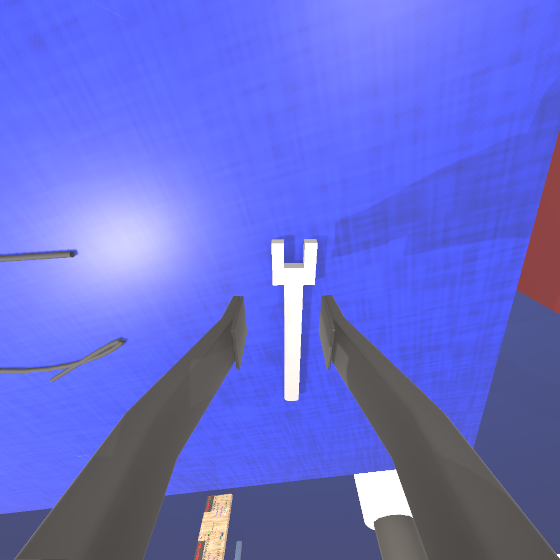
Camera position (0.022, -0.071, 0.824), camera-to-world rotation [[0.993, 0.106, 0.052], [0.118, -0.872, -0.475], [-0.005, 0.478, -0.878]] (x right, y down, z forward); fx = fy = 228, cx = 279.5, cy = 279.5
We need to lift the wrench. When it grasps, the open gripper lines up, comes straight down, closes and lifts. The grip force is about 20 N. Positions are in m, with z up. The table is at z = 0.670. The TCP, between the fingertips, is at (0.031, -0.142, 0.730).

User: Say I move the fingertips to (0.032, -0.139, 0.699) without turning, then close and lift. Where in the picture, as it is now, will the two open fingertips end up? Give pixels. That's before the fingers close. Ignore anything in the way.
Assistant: (254, 280) and (315, 280)

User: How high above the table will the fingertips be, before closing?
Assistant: 0.029 m

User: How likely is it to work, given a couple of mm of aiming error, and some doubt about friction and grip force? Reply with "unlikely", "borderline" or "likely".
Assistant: unlikely

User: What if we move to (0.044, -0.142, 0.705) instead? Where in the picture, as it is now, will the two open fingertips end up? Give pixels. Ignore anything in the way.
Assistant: (272, 291) and (334, 290)
